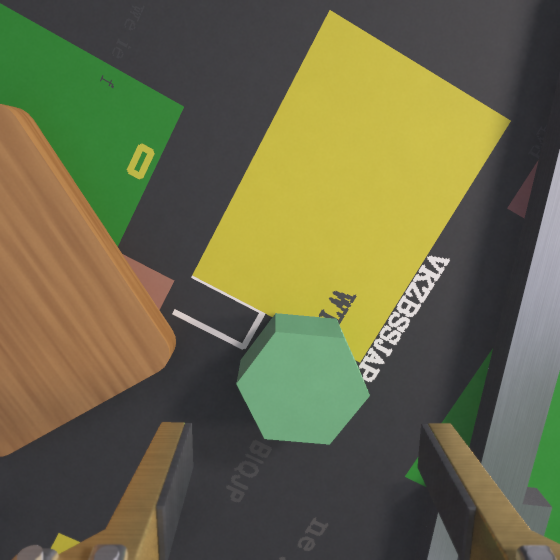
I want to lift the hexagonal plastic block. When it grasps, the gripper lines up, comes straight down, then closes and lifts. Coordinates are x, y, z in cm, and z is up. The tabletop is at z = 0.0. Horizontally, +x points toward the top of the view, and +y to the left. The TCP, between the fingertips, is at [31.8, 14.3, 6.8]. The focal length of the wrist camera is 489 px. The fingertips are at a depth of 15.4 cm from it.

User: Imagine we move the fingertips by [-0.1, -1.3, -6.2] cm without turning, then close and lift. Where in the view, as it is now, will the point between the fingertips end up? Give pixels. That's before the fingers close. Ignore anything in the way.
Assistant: [328, 367]

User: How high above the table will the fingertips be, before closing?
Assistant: 0.7 cm

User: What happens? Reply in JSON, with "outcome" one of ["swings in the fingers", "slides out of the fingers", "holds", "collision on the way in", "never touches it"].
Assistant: {"outcome": "collision on the way in"}
